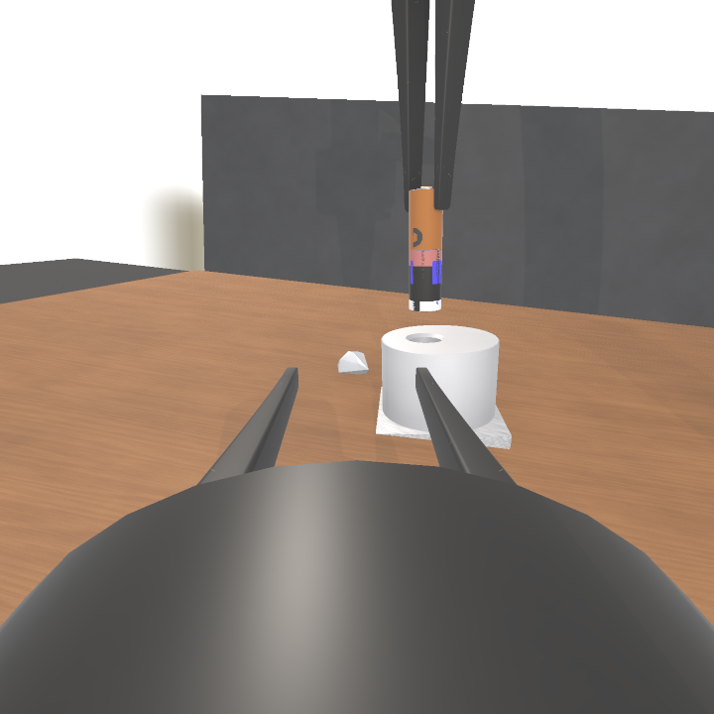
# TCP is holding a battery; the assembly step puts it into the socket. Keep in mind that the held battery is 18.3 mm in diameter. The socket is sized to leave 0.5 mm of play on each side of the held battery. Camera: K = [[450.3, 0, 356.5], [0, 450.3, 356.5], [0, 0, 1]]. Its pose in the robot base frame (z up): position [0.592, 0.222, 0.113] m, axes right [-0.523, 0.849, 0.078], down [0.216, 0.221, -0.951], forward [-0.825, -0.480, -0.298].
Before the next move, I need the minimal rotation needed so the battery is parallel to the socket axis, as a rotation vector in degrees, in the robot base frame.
[0, 0, 0]

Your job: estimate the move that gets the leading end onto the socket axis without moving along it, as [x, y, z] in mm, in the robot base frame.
[-0.2, 0.4, 0.1]

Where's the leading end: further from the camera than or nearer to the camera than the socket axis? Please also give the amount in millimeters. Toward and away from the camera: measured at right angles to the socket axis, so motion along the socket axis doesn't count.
Unclear from this view: probably between 3.0 mm nearer and 7.0 mm further. I'd look again from closer, or from another side.

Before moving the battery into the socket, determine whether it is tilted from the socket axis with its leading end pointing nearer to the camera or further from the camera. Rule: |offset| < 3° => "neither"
neither

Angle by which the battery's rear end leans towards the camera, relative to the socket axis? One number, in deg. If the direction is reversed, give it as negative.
0
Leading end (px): (424, 309)
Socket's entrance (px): (425, 337)
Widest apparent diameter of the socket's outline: 33 px
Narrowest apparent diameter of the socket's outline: 8 px
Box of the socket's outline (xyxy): [409, 333, 441, 341]
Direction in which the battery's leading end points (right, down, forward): [0.03, 0.96, 0.29]

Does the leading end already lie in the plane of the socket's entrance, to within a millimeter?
No
